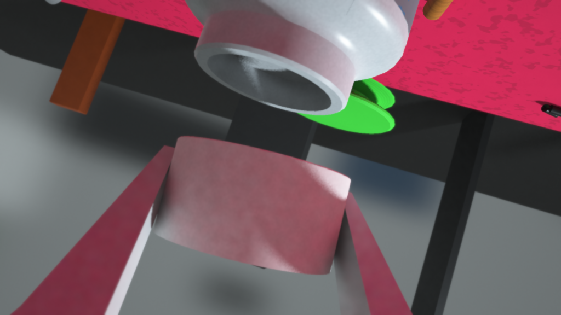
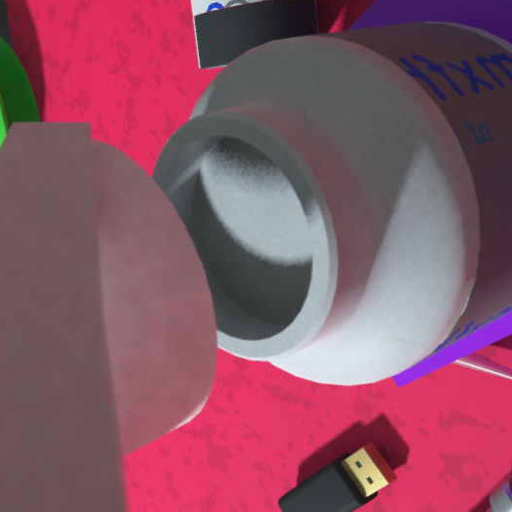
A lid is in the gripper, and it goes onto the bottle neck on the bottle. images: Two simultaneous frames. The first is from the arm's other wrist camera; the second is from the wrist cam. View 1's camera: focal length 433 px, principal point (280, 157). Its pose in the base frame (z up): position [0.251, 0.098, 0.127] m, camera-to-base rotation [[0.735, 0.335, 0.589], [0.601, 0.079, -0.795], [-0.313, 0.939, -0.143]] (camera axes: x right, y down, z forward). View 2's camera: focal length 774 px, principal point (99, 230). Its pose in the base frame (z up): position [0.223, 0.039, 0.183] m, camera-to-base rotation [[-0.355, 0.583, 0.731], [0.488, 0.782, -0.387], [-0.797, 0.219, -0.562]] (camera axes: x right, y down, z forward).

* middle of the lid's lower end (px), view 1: (264, 160)
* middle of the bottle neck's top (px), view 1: (269, 85)
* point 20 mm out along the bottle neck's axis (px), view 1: (245, 154)
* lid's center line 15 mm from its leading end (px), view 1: (251, 212)
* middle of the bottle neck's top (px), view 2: (227, 239)
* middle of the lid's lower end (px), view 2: (115, 284)
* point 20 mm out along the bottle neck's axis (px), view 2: (135, 268)
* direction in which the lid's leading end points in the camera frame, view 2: [0.81, -0.29, 0.51]
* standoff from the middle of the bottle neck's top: 19.1 mm
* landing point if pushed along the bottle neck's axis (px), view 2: (200, 256)
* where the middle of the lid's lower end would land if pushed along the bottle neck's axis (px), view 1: (286, 97)

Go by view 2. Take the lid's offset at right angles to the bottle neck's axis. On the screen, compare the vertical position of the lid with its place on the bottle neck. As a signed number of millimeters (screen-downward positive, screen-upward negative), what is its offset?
+1.4 mm

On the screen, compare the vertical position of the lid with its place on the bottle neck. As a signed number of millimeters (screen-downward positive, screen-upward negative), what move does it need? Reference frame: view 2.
-1.4 mm

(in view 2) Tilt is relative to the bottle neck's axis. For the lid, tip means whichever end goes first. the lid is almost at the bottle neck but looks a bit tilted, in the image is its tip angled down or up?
its tip is angled up.

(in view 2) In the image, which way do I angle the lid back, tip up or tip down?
Tip down

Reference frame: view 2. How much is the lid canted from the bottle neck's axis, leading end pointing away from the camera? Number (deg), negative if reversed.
-4

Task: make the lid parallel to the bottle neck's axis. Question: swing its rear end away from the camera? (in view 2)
no

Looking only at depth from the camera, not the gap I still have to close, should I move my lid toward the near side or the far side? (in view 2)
Toward the near side.

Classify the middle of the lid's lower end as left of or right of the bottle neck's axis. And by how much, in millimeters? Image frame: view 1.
5.6 mm right

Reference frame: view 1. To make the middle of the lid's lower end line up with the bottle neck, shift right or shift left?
left

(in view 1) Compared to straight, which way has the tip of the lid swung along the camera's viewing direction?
Toward the camera

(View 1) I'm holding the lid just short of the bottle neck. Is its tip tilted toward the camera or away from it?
Toward the camera.
